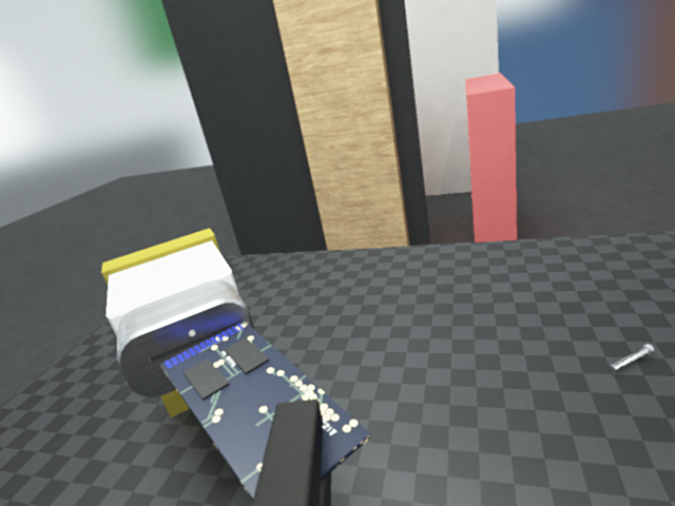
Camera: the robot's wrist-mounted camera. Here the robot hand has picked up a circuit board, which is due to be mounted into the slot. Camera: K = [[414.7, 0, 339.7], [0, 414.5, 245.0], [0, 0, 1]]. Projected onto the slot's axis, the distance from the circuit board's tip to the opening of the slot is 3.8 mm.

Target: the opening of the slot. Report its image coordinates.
(195, 341)

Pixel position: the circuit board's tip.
(205, 342)

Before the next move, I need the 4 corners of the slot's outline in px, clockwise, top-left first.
(148, 358), (237, 321), (239, 326), (150, 363)

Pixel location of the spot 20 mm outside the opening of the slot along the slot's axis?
(205, 373)

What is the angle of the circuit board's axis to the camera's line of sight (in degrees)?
41°

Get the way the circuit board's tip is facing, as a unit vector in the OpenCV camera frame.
[-0.66, -0.33, 0.68]

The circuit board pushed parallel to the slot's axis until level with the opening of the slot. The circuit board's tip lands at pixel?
(203, 337)

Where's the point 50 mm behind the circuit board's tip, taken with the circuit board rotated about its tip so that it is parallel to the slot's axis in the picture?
(240, 443)

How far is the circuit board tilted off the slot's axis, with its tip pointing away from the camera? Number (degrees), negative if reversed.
-8

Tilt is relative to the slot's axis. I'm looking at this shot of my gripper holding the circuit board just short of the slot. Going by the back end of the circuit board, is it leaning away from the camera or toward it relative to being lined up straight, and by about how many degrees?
Away from the camera, 8°

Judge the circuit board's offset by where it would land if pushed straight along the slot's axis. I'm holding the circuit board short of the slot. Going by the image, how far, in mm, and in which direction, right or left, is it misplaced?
2.8 mm, right

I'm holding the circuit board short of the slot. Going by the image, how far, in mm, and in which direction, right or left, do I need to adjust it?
2.8 mm, left

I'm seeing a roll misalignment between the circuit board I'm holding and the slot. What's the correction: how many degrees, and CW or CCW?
3° CCW

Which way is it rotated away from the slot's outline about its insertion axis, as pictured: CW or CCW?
CW

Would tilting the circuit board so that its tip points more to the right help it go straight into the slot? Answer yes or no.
yes

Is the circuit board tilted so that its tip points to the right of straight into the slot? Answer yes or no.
no
